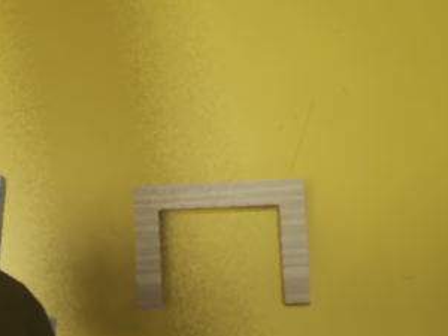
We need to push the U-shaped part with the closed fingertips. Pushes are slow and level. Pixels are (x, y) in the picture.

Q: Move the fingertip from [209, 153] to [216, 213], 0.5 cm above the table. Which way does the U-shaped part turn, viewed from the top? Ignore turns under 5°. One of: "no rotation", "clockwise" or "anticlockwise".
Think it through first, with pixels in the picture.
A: In the picture, it goes mostly down.
The center of mass is at [219, 228].
The push's line passes through the center of mass.
Pushing down, through the center of mass, slides it with almost no turn.
Answer: no rotation
